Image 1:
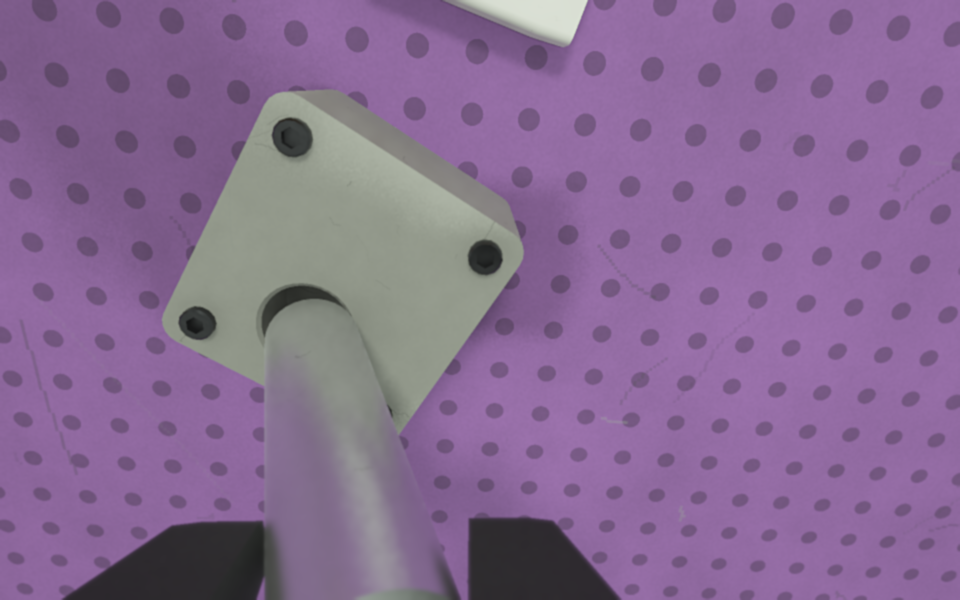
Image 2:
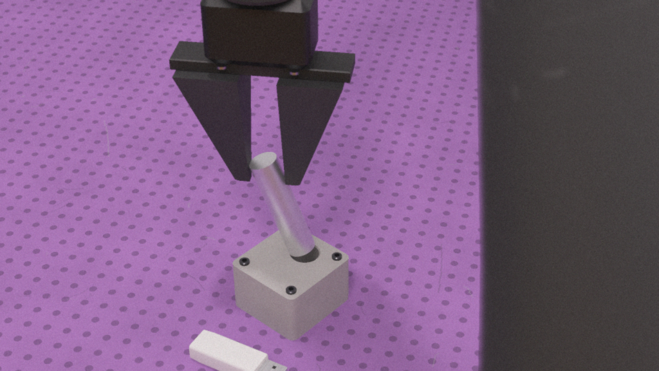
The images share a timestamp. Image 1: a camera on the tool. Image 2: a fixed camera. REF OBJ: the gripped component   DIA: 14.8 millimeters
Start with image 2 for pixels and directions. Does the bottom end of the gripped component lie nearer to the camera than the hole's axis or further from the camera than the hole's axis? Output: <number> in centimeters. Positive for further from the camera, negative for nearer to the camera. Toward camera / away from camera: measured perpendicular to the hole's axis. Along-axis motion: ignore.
0.13

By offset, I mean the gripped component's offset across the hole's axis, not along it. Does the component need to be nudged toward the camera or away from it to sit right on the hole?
Toward it

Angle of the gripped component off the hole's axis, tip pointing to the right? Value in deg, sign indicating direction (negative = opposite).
18.8

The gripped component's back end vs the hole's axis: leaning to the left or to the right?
left

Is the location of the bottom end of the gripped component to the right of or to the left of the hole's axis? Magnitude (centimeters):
left, 0.16 cm

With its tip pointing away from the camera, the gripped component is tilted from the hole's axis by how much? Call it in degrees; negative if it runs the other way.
-3.2

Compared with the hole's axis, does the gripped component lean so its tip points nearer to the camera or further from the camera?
nearer

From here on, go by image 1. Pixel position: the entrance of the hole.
(305, 329)

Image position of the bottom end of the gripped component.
(313, 341)

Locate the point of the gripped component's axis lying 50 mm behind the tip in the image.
(358, 585)

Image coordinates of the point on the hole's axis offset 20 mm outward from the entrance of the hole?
(264, 392)

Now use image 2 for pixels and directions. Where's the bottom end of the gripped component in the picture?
(301, 247)

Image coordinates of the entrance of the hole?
(304, 252)

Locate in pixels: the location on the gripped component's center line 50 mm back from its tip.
(268, 172)

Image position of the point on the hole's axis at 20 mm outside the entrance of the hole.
(304, 223)

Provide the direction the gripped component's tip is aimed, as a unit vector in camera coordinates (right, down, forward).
[0.32, 0.78, 0.53]

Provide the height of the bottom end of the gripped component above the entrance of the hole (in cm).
0.25 cm

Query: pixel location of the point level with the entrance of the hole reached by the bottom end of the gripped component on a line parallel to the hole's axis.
(302, 251)

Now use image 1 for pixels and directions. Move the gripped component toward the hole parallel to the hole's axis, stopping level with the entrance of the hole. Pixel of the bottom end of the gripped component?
(317, 334)

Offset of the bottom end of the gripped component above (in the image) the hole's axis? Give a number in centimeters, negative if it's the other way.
-0.10

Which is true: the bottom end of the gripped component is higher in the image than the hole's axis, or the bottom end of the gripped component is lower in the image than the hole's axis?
lower

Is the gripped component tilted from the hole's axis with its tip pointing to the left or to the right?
left
